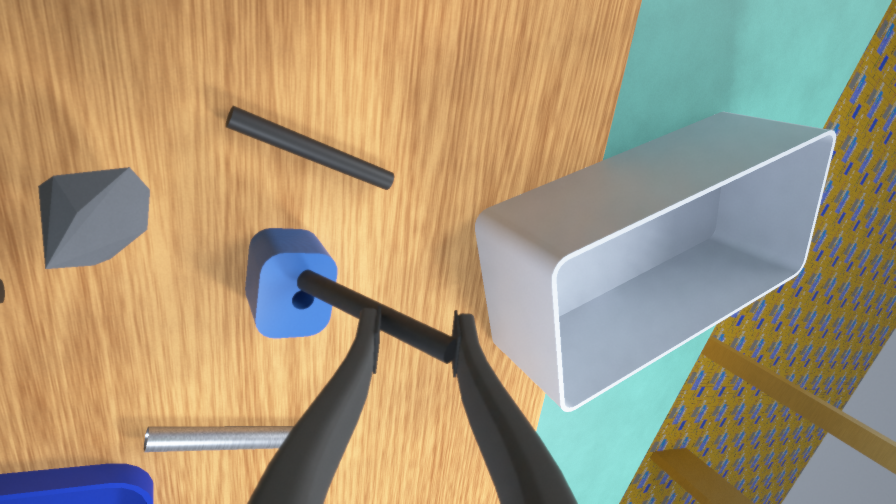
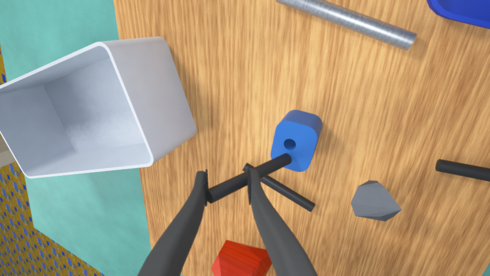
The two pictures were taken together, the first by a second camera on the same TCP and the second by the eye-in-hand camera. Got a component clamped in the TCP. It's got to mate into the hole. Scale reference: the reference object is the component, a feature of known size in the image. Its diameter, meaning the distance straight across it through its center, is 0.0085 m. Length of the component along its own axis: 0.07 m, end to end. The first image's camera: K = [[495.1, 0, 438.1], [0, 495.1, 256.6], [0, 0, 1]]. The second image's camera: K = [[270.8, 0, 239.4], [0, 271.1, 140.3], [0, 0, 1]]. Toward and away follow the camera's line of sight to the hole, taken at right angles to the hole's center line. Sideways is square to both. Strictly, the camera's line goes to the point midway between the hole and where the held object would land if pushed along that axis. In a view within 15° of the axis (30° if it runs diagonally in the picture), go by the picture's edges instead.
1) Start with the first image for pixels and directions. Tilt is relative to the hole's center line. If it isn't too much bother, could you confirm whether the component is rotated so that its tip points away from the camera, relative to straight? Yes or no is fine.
No
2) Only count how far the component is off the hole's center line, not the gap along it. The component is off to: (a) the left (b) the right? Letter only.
b
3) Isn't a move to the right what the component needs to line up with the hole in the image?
No
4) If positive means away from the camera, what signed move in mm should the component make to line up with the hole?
+9 mm
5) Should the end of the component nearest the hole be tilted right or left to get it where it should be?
right
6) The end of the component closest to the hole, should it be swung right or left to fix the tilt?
It should be swung right.
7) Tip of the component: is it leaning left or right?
Left.
